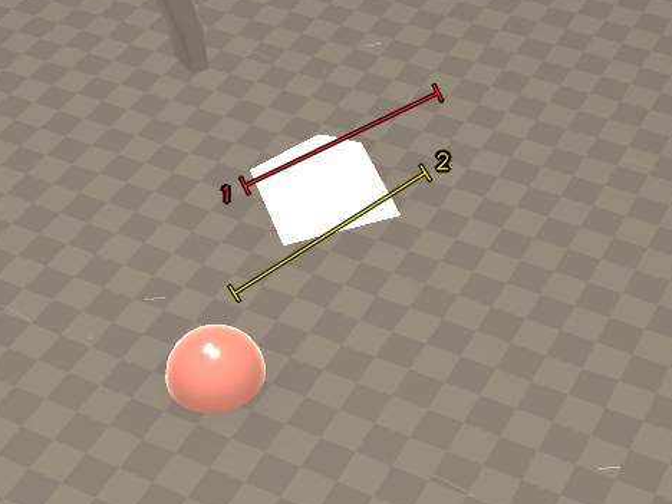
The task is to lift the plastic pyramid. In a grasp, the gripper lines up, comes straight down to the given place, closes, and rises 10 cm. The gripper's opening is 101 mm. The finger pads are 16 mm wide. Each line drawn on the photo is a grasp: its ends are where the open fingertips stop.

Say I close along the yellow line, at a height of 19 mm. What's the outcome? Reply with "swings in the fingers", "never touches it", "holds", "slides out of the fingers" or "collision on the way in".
never touches it
